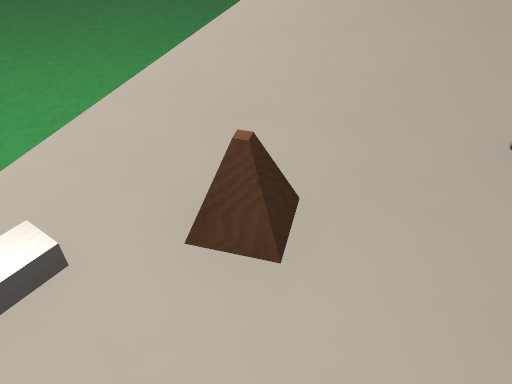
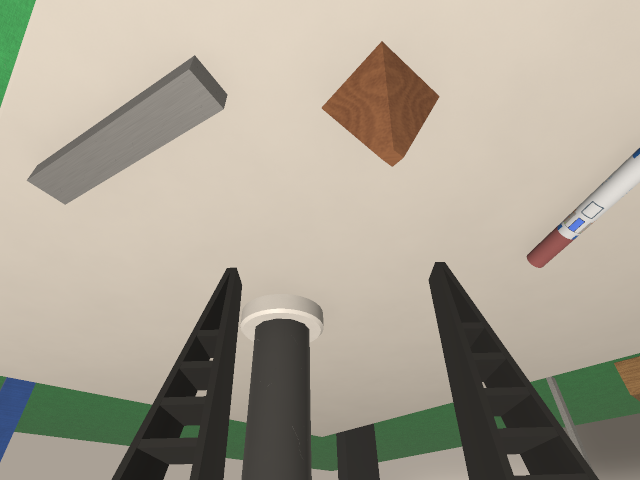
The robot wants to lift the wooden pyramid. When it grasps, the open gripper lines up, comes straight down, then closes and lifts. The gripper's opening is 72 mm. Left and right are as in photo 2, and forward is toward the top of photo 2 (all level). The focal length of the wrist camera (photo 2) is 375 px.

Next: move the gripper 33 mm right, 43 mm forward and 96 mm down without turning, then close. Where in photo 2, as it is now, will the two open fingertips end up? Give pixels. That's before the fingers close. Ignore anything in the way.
[322, 42] and [481, 39]

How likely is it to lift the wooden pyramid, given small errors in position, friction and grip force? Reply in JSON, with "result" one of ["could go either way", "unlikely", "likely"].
{"result": "unlikely"}

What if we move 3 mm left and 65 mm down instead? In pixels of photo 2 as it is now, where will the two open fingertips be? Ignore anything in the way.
[248, 164] and [396, 160]

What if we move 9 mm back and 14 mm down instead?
[246, 260] and [419, 255]

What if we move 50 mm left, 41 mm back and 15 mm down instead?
[152, 299] and [301, 295]

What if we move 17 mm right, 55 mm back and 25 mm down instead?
[295, 294] and [430, 290]

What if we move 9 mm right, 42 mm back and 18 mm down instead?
[275, 293] and [421, 289]

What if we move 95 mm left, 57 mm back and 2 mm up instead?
[61, 349] and [210, 345]

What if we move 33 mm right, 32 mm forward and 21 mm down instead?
[326, 172] and [534, 167]

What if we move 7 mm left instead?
[221, 276] and [413, 271]
